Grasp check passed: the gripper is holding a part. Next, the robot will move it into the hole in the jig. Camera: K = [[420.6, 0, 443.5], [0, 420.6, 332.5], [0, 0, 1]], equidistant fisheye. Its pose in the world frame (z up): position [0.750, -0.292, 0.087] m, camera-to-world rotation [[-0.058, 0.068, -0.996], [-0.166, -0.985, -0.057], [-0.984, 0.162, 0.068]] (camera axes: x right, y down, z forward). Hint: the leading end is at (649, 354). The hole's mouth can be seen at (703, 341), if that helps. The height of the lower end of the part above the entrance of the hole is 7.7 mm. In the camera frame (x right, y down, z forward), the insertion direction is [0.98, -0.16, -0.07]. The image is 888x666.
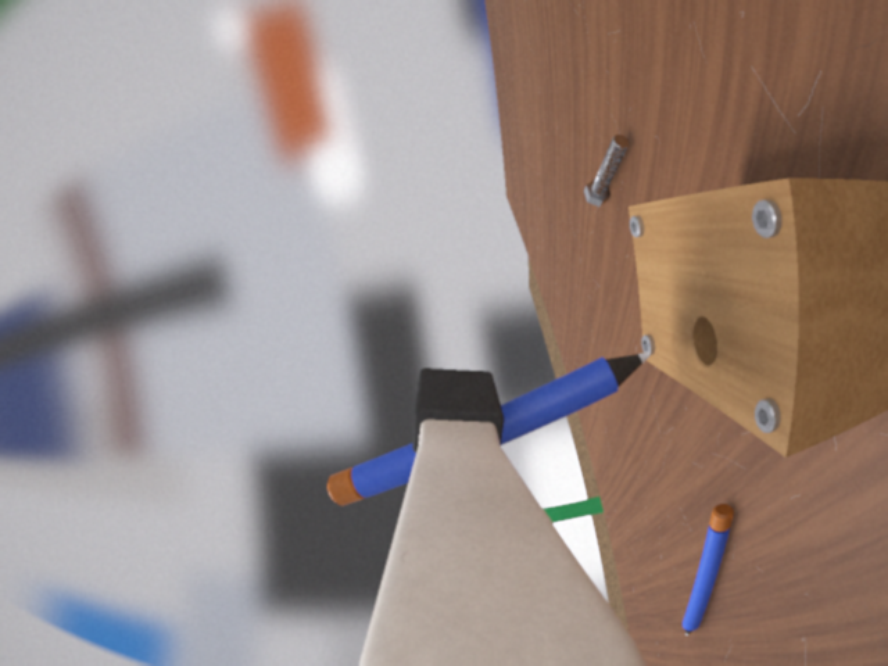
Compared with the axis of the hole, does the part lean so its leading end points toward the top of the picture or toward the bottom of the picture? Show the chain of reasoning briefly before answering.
Leading end at (649, 354)
50 mm back along its center line: (454, 445)
If it were straight, that would be at (432, 391)
The difference has a component of 58.2 px toward the bottom of the picture
At about 4.37 px/mm, that's 58.2 / 4.37 = 13.3 mm
Its back end leans asin(13.3 / 50) = 15° that way, so its leading end points toward the top of the picture
Answer: Up
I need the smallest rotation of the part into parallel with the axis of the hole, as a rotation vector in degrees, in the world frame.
[-17, 5, 0]
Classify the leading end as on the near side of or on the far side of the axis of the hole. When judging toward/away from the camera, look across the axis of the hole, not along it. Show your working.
Leading end at (649, 354), hole at (703, 341)
Gap along the axis ≈ 7.7 mm
Pushed straight in, it lands at (677, 348)
Its miss has a component of 26.2 px to the far side
Scale that way ≈ 2.09 px/mm
Offset = 26.2 / 2.09 = 12.5 mm
Answer: Far side
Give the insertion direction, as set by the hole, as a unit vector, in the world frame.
[0.00, 0.00, -1.00]
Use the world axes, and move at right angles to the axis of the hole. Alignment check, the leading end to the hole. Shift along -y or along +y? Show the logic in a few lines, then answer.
Move toward the bottom of the picture ≈ -0.3 mm, along [0.19, -0.98, 0.00]
Move to the far side ≈ -12.6 mm, along [-0.98, -0.19, 0.00]
y: -0.3 × -0.98 + -12.6 × -0.19 = 2.7 mm
Answer: +y
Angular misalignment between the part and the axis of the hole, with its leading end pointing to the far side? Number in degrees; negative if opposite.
-9
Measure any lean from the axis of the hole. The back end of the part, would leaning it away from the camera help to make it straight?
No
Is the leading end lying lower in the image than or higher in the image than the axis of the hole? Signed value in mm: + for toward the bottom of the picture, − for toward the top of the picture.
+0.3
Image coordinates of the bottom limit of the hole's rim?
(707, 365)
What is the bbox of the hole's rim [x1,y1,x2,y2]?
[691, 317, 716, 365]
